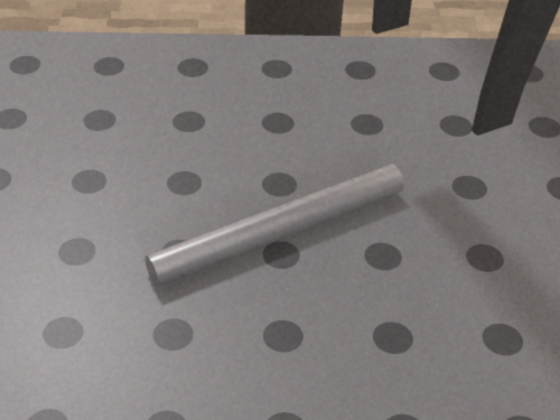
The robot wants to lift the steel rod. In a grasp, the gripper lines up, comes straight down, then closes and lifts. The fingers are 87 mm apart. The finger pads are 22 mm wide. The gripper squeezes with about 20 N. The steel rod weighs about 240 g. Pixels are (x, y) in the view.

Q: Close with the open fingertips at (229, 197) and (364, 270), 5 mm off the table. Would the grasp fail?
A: No.
